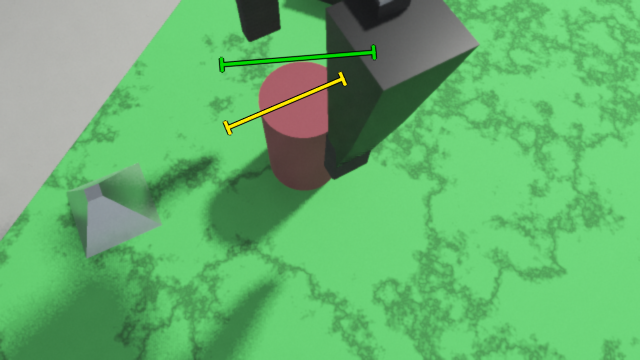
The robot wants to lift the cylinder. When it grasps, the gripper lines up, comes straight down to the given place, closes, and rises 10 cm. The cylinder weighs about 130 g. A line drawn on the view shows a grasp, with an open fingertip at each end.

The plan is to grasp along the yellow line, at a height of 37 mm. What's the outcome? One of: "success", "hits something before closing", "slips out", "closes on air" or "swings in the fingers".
slips out
